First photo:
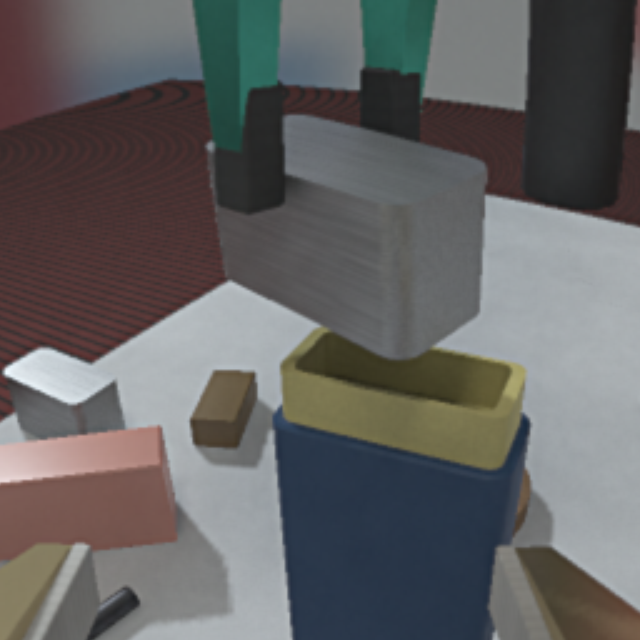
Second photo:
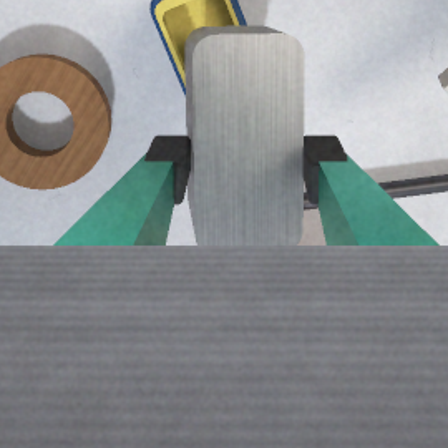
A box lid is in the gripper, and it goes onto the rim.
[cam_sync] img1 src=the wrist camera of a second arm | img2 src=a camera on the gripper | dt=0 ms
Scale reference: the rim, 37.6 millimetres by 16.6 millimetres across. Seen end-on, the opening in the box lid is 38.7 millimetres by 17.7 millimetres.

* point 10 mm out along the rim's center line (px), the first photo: (405, 311)
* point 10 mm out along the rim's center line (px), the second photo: (218, 76)
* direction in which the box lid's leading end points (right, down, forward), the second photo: [-0.14, -0.16, 0.98]

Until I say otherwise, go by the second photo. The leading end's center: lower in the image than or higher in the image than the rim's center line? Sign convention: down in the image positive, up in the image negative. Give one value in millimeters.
10
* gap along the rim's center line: 12 mm
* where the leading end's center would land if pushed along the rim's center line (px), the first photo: (346, 353)
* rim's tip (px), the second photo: (217, 69)

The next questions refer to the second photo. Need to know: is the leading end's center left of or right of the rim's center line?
right
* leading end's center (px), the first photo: (345, 289)
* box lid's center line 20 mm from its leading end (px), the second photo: (247, 144)
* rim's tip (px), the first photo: (403, 367)

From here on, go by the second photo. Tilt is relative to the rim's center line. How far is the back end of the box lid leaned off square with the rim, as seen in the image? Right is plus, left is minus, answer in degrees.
5°

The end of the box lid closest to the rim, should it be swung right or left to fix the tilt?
It should be swung right.

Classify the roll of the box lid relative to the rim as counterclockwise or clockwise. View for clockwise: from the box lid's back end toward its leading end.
clockwise

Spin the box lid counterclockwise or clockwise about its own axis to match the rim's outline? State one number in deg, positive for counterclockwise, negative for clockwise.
21

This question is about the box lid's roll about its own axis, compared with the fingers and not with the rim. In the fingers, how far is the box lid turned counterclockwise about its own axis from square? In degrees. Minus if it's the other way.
0
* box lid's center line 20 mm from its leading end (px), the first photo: (338, 169)

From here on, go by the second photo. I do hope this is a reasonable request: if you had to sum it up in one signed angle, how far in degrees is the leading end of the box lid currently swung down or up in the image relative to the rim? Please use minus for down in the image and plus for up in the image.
-2°

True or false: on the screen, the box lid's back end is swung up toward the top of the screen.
True
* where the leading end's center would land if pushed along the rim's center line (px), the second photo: (231, 111)
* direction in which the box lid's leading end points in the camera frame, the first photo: [0.07, 0.79, 0.61]
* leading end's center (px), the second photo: (233, 122)
